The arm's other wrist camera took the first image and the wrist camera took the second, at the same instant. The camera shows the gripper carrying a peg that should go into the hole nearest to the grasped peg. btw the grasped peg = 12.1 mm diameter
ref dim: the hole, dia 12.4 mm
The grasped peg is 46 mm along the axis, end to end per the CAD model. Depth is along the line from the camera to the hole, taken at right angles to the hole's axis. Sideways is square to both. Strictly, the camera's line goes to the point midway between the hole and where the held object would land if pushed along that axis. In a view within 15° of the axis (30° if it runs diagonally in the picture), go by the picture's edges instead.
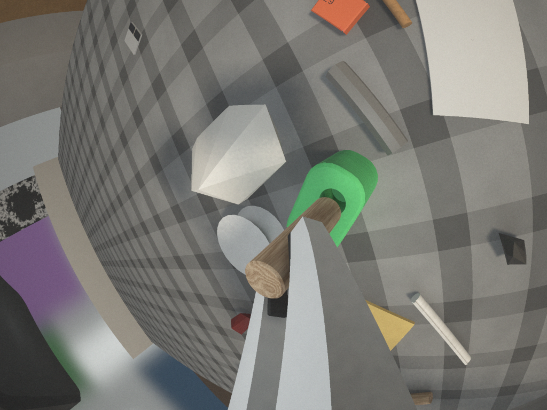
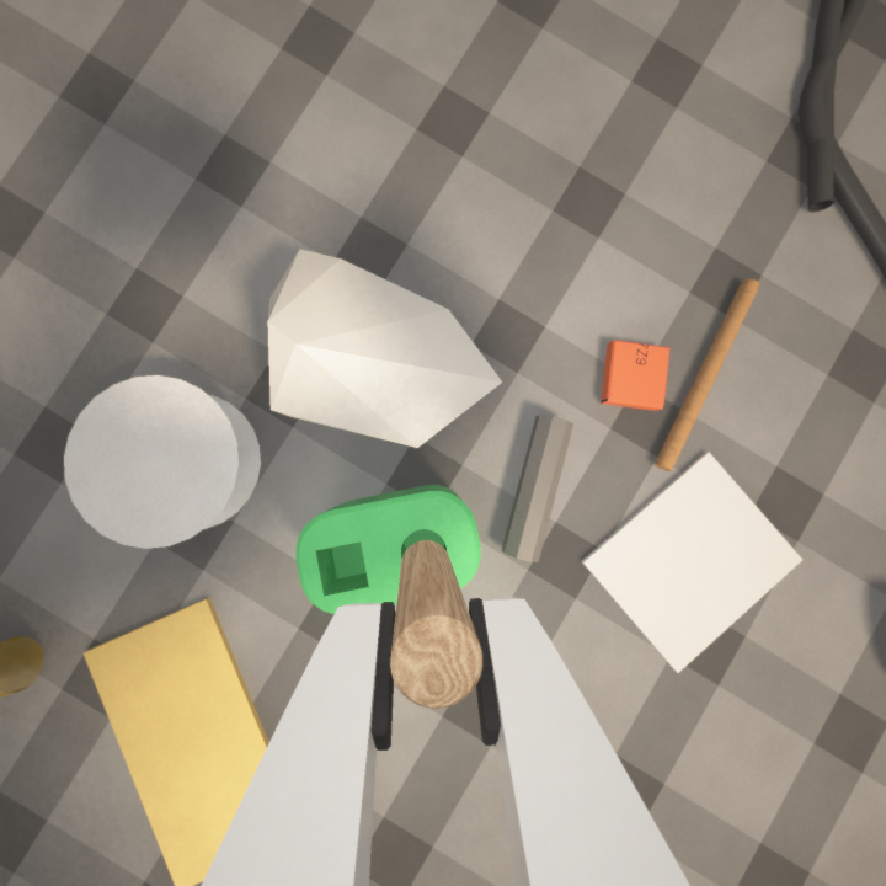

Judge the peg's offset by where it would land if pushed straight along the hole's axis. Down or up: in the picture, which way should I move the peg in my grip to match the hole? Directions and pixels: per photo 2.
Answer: up

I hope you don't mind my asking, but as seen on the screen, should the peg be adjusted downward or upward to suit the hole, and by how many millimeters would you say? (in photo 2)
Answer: Upward, 1 mm

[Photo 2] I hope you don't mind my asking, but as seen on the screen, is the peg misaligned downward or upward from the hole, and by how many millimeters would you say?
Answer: Downward, 1 mm

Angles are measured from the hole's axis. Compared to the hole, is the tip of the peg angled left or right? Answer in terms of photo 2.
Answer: Left.

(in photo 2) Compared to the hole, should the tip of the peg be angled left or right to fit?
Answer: Right.
